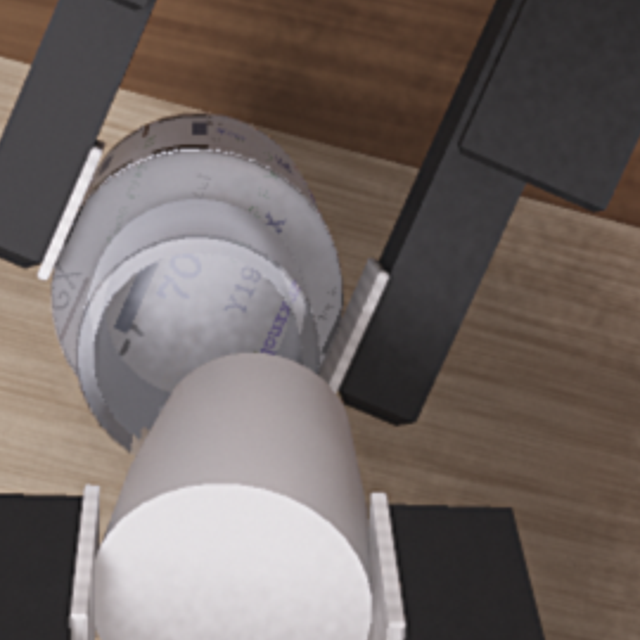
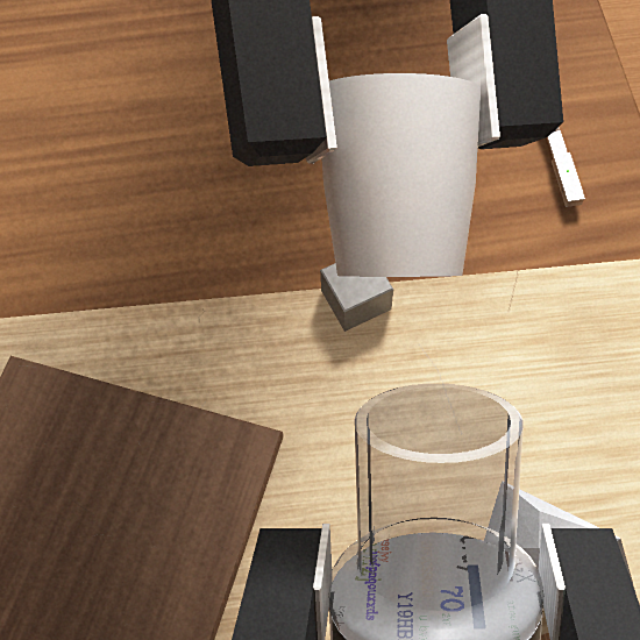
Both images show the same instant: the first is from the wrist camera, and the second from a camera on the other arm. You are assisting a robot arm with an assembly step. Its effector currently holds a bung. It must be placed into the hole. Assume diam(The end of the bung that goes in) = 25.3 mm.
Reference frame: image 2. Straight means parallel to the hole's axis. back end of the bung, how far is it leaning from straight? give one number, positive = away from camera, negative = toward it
+17°
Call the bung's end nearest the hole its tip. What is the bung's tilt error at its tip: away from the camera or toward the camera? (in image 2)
The tip is off by 17° toward the camera.
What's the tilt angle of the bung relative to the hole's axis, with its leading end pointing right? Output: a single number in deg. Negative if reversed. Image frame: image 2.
0
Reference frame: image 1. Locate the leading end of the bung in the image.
(255, 437)
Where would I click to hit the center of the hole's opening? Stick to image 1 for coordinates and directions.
(197, 355)
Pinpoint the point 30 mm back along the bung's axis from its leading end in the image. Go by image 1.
(229, 603)
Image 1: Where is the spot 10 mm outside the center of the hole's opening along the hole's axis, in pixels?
(197, 375)
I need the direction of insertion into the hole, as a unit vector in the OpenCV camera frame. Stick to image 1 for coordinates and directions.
[-0.02, -0.15, 0.99]
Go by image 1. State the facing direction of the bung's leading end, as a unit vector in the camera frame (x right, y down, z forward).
[0.09, -0.41, 0.91]
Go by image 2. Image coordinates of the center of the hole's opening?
(438, 418)
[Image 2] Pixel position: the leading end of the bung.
(400, 275)
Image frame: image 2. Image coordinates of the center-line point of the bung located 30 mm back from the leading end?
(399, 91)
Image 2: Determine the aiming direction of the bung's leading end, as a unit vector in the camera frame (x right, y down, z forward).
[0.00, 0.99, 0.13]
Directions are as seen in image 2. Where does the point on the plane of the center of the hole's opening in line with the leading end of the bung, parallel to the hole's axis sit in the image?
(400, 418)
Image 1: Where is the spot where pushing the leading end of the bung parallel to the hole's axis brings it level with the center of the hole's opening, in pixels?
(248, 377)
